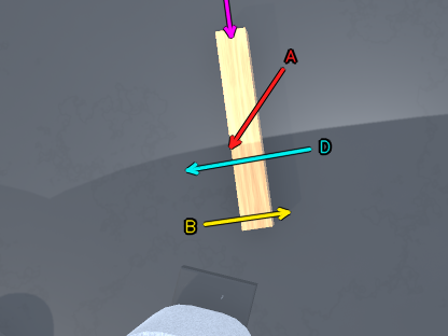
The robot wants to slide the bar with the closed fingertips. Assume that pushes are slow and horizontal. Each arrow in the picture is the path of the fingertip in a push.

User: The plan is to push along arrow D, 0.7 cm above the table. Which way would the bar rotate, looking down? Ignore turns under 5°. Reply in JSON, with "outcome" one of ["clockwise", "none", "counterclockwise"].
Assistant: {"outcome": "clockwise"}
